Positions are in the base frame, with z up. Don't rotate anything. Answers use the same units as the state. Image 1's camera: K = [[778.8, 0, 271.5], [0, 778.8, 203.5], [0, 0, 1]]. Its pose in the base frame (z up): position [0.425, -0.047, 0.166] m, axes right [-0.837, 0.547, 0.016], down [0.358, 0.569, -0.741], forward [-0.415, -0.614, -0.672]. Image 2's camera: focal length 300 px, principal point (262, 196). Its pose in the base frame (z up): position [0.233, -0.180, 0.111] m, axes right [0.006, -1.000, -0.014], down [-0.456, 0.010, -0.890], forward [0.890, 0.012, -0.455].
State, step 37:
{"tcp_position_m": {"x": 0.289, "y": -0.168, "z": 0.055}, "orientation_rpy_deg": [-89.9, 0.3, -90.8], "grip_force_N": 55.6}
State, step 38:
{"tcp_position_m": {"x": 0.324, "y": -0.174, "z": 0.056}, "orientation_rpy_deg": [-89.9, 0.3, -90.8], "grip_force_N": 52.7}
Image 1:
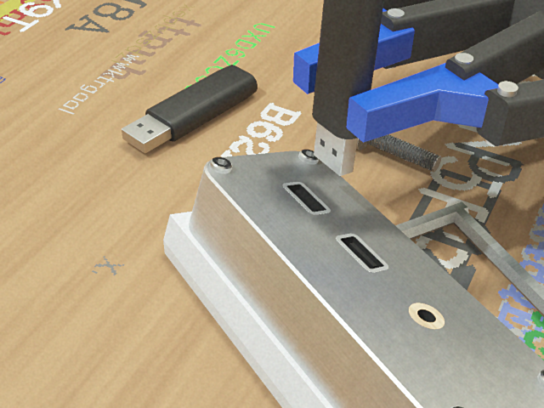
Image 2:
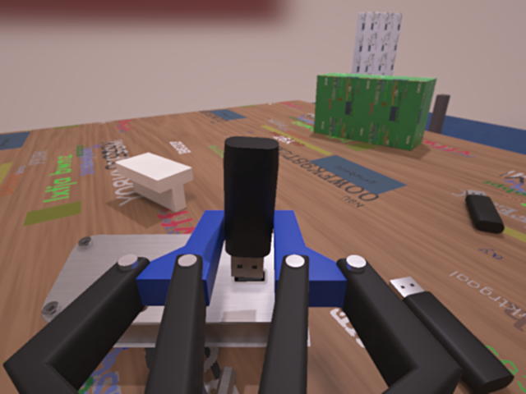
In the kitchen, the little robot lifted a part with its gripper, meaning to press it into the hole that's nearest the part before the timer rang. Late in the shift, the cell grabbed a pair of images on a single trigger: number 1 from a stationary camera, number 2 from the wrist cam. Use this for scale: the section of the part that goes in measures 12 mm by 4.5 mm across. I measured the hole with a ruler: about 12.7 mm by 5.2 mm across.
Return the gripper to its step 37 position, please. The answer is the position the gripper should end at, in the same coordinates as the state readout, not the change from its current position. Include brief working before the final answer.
Now at {"x": 0.324, "y": -0.174, "z": 0.056}
Move by {"x": -0.035, "y": 0.006, "z": -0.001}
x: 0.324 - 0.035 = 0.289
y: -0.174 + 0.006 = -0.168
z: 0.056 - 0.001 = 0.055
=> {"x": 0.289, "y": -0.168, "z": 0.055}

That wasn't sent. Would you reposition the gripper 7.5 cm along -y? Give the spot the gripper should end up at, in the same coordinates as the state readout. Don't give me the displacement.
{"x": 0.324, "y": -0.249, "z": 0.056}
